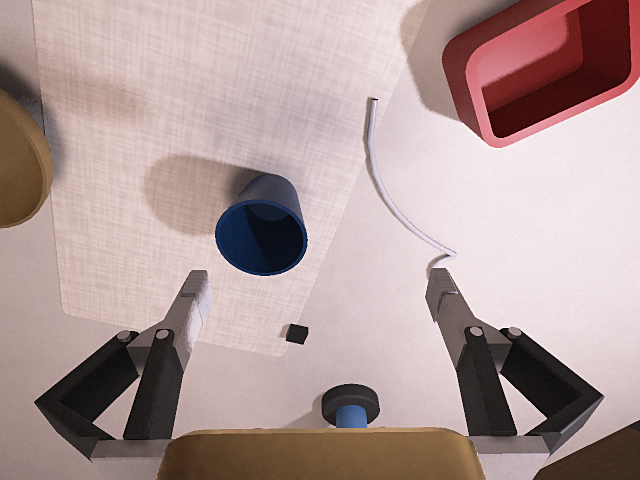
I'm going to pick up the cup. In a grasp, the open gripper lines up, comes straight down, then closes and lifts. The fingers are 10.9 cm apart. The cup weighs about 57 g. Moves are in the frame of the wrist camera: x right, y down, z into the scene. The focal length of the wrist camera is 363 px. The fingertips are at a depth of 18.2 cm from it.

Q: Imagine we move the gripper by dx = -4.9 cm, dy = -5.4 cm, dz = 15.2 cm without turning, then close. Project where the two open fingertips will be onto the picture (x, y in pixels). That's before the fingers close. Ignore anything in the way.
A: (207, 205) and (325, 204)

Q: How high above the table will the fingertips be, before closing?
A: 3.7 cm

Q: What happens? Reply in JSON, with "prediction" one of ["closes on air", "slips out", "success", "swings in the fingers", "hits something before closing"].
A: {"prediction": "success"}

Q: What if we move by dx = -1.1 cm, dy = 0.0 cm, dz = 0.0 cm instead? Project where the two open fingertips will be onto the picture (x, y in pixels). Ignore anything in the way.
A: (188, 285) and (405, 283)

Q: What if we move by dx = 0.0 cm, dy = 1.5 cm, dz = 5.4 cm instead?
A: (235, 297) and (402, 295)

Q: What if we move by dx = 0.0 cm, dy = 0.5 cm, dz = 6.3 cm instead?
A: (238, 280) and (399, 279)

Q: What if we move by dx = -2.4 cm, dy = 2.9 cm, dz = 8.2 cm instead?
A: (212, 310) and (361, 309)

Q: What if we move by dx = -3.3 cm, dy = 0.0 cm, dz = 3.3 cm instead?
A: (172, 278) and (356, 276)

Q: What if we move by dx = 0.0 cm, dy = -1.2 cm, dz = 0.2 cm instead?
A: (212, 260) and (426, 258)

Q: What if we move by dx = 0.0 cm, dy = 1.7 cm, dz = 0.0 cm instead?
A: (210, 319) and (427, 317)

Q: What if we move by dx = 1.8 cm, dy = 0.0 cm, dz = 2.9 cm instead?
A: (255, 278) and (443, 277)
